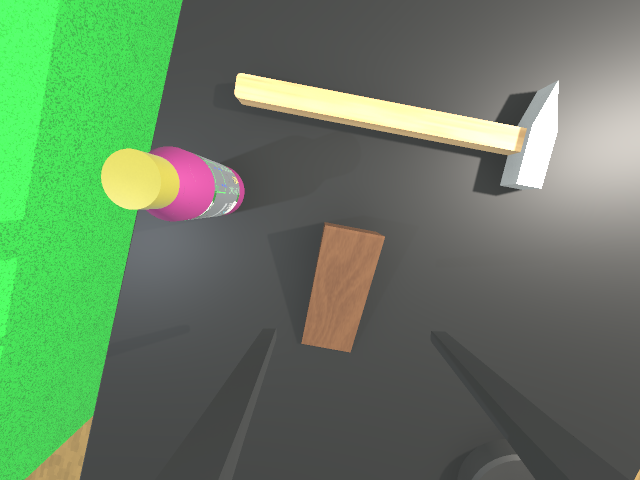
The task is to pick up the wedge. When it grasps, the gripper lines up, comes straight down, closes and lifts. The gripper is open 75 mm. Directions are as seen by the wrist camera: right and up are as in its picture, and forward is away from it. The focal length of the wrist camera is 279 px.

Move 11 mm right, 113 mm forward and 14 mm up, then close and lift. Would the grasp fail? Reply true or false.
false

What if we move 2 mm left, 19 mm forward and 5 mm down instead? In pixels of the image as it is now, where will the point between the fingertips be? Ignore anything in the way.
(345, 331)

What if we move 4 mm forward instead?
(352, 331)

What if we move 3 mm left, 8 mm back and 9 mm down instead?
(348, 359)

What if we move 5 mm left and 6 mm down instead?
(342, 345)
